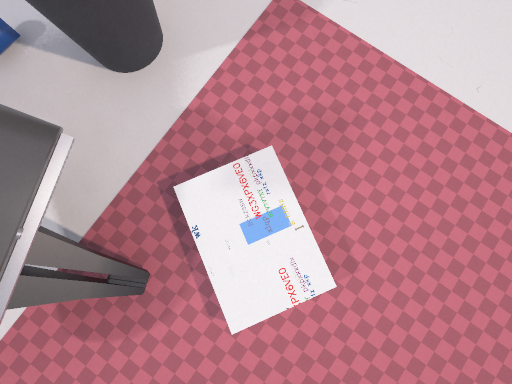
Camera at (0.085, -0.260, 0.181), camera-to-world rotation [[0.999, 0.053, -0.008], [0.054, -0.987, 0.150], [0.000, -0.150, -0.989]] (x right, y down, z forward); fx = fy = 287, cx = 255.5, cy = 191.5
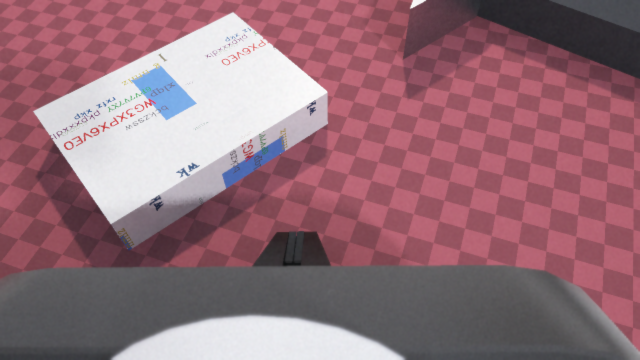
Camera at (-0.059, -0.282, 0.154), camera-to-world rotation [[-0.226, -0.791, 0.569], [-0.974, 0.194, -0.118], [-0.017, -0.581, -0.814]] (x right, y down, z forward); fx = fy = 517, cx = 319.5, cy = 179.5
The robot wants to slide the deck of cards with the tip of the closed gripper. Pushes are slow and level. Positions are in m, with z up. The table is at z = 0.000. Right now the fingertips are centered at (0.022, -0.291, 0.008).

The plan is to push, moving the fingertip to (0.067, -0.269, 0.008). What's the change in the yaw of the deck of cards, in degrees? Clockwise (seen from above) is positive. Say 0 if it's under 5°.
0
